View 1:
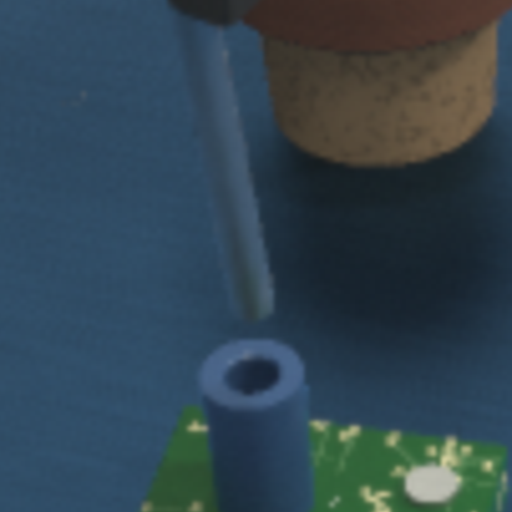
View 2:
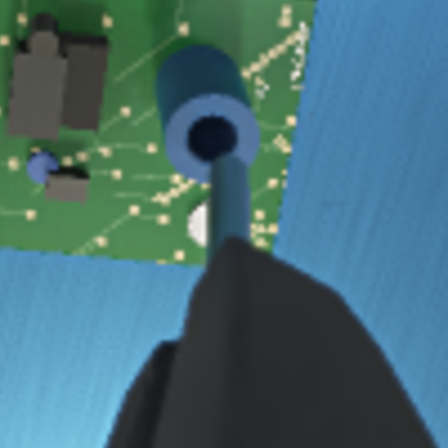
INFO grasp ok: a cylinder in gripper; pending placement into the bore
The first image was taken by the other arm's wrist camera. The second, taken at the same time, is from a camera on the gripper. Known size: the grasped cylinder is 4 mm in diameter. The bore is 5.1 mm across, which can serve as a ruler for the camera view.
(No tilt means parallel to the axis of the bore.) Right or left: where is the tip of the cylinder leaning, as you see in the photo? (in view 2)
right

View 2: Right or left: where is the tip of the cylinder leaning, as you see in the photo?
right

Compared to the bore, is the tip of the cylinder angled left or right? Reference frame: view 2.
Right.

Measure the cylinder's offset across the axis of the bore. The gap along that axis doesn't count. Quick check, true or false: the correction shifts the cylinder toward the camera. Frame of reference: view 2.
True

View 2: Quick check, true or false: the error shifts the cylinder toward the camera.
False

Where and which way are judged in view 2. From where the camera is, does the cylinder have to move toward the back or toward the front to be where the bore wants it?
front

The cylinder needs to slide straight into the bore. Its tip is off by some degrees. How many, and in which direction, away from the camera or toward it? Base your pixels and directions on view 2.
4 degrees, away from the camera.

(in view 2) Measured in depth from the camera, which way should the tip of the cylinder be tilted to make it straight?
Toward the camera

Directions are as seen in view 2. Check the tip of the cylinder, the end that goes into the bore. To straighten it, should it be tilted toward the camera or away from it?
Toward the camera
